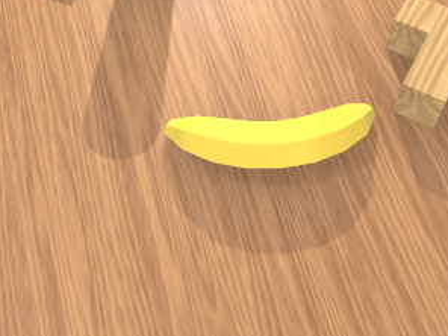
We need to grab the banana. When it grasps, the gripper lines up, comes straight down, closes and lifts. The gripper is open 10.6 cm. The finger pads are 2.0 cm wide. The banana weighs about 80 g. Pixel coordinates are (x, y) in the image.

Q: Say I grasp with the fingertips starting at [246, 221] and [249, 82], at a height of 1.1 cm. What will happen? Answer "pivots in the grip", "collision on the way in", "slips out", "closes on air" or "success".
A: success
